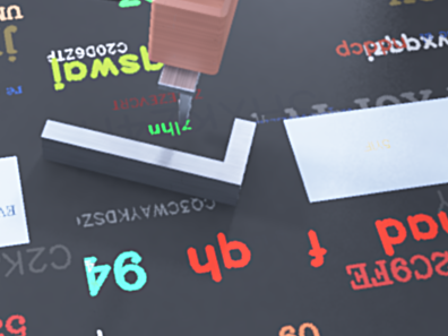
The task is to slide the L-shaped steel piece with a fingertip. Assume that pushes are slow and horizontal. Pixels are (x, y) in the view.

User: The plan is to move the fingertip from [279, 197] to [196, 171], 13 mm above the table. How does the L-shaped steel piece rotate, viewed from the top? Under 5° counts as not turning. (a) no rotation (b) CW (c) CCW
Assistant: a
